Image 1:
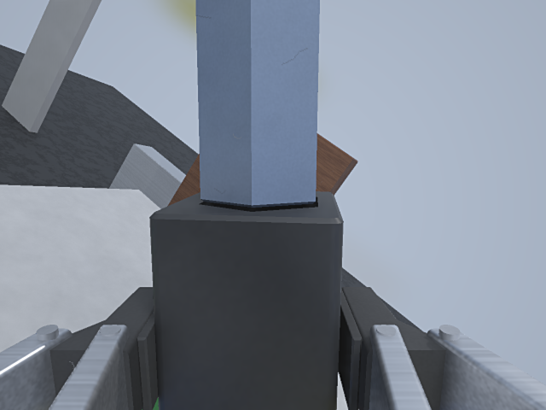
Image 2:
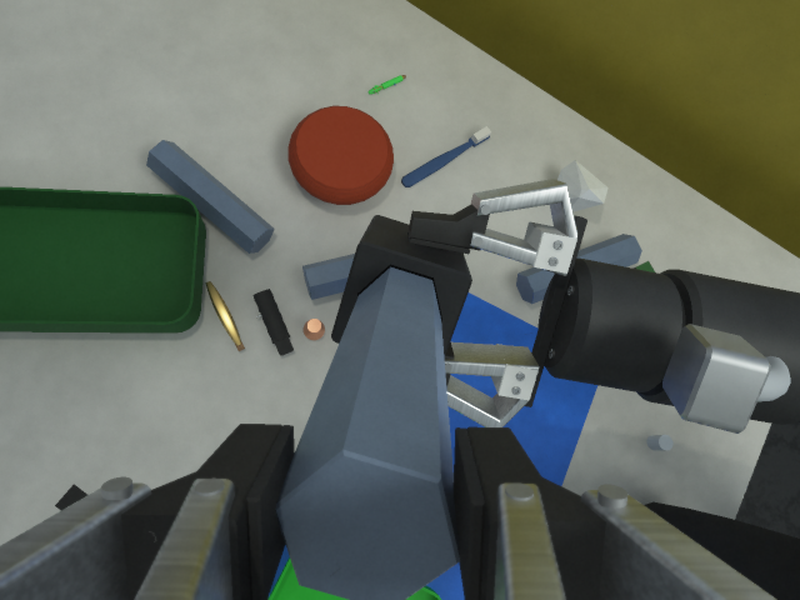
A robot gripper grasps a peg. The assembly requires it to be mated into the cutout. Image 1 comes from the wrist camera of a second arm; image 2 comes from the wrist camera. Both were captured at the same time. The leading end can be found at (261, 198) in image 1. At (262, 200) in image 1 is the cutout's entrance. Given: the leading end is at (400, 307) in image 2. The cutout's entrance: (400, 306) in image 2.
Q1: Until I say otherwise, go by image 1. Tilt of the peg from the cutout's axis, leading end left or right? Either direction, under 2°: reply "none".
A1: none
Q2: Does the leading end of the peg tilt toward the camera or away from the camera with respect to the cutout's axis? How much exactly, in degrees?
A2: 1° toward
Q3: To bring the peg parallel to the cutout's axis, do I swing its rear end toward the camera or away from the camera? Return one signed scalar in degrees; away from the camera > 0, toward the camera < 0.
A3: -1
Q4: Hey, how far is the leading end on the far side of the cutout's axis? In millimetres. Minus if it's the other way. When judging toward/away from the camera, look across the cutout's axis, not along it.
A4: -0.1
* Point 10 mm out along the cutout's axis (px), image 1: (262, 167)
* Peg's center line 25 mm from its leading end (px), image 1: (261, 113)
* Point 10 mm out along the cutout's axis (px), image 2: (399, 314)
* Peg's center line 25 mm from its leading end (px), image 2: (397, 327)
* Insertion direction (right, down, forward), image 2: [0.04, -0.29, 0.96]
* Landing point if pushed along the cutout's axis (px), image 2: (400, 307)
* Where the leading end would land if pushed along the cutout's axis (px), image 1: (261, 200)
